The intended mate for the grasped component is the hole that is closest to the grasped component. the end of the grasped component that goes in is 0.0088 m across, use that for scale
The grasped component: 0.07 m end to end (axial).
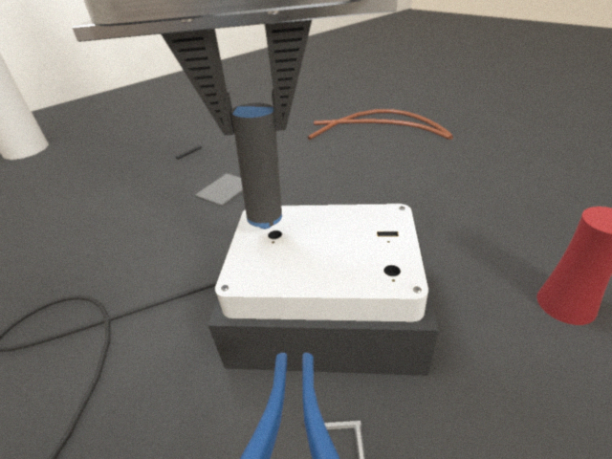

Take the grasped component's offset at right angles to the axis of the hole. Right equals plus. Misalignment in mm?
-4.8 mm

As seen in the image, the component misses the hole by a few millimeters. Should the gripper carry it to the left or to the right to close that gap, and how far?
To the right, 4.8 mm

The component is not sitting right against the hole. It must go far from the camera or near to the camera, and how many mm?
Far from the camera, by 1.6 mm.

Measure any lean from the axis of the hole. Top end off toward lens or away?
away

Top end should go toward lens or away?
toward

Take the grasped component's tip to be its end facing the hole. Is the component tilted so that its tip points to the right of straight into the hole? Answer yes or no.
no
